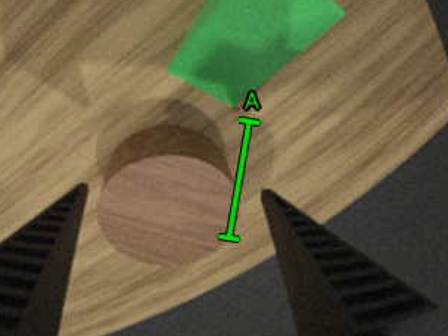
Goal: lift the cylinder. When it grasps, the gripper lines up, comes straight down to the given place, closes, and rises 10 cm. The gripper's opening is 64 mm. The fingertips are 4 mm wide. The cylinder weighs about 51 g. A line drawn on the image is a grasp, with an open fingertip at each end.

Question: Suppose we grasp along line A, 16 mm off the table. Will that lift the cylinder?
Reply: No
